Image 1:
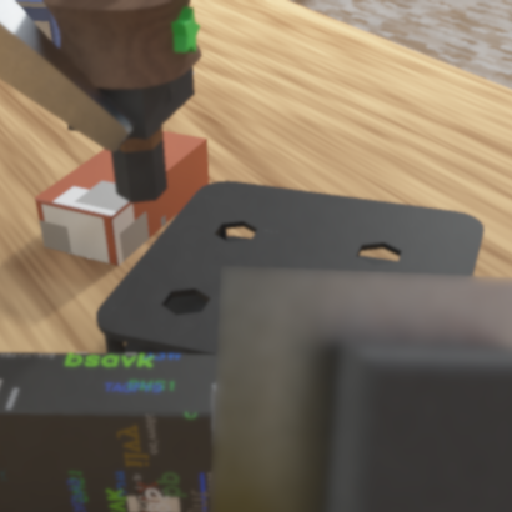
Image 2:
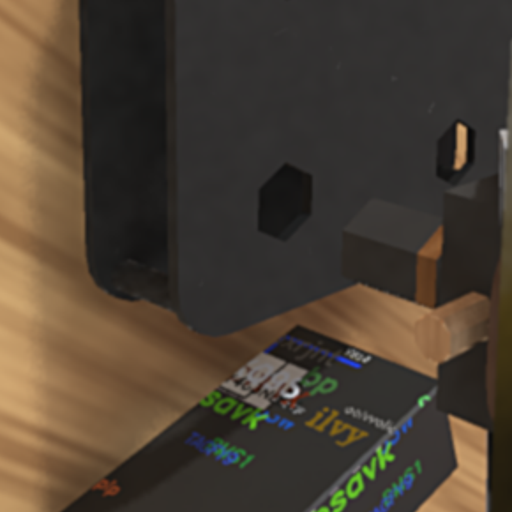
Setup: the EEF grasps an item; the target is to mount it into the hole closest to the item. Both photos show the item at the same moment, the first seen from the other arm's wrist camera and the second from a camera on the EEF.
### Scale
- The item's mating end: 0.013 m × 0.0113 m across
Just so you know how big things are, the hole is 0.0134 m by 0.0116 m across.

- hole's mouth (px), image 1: (186, 301)
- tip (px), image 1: (142, 192)
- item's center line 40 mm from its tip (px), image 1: (124, 25)
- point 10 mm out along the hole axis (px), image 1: (183, 269)
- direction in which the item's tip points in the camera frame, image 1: [0.04, 0.77, 0.63]
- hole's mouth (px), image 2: (285, 202)
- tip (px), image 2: (369, 242)
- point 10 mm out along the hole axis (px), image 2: (330, 216)
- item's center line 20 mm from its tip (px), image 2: (485, 279)
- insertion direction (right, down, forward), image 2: [-0.80, -0.15, 0.58]
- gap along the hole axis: 28.5 mm
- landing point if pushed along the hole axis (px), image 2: (230, 198)
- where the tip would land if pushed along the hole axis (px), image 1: (152, 288)
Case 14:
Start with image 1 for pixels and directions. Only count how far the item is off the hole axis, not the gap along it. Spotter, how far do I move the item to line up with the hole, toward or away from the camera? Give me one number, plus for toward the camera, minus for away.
+7.9 mm
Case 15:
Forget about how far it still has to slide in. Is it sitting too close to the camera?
No
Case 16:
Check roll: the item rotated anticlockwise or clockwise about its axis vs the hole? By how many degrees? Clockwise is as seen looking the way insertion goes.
0°
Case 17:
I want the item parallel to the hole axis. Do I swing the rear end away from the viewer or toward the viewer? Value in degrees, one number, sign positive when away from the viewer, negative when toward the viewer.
0
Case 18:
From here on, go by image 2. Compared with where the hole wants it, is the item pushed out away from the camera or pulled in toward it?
Pulled in
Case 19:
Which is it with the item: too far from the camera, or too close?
Too close to the camera, 11.6 mm.
